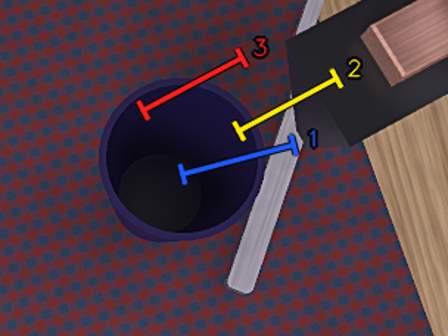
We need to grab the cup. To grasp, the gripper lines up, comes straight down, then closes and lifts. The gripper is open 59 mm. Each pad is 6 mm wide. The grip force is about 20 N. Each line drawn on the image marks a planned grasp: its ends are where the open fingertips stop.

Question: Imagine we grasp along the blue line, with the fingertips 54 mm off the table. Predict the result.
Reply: It's held firmly, and lifts cleanly.
